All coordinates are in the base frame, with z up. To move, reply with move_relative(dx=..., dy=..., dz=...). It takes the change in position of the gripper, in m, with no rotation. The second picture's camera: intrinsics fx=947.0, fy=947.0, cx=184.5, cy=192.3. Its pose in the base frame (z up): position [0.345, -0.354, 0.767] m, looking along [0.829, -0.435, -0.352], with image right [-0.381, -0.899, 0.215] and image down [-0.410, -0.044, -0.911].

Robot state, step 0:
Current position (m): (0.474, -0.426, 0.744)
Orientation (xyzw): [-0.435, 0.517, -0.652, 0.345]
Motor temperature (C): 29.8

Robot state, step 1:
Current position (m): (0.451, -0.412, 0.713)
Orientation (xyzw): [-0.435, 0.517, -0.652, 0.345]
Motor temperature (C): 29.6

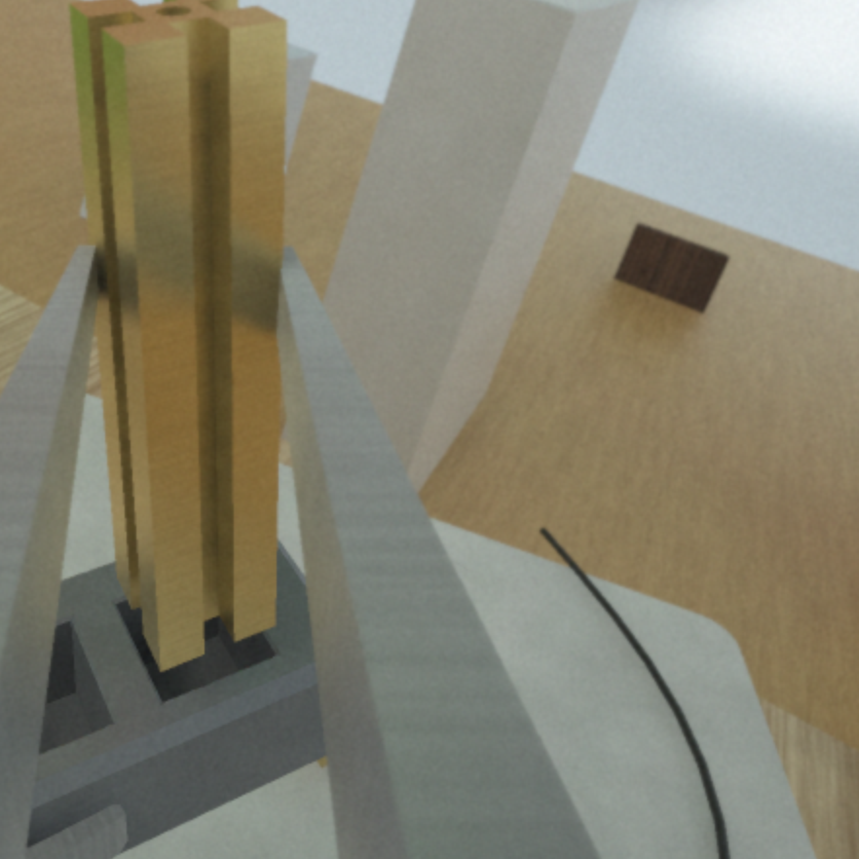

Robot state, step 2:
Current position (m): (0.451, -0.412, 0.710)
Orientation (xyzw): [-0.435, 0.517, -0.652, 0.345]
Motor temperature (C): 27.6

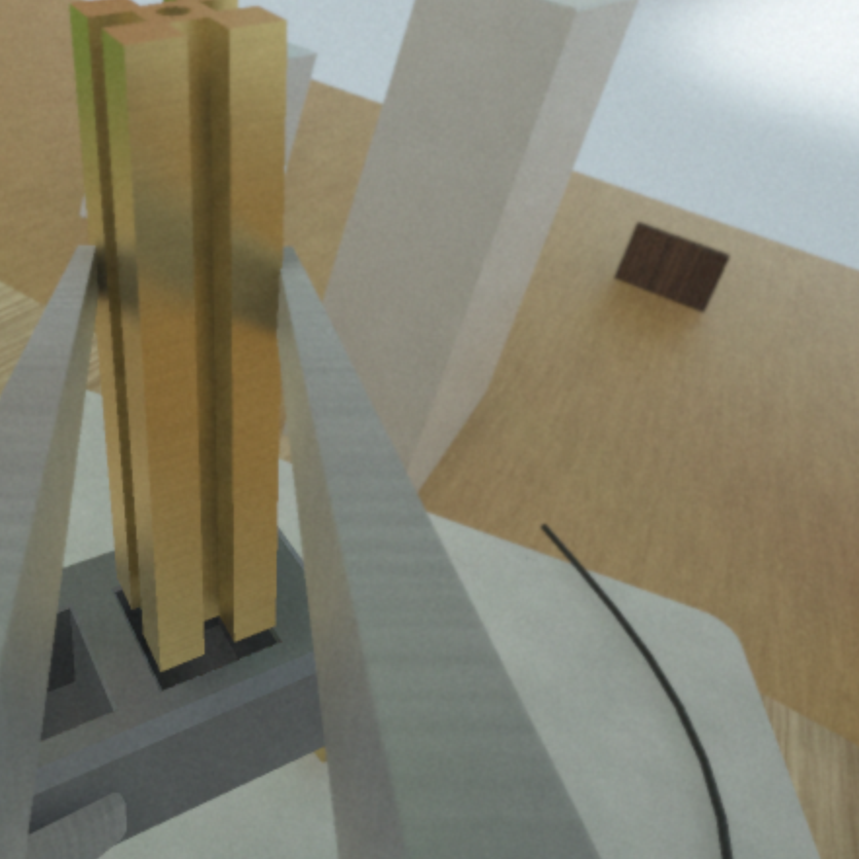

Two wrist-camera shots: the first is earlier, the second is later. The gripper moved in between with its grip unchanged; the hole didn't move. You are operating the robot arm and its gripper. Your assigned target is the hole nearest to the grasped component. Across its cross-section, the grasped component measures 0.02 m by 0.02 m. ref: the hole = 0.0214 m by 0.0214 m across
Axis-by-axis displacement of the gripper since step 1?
(0.000, 0.000, -0.003)
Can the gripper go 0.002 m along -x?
move_relative(dx=-0.002, dy=0.000, dz=0.000)
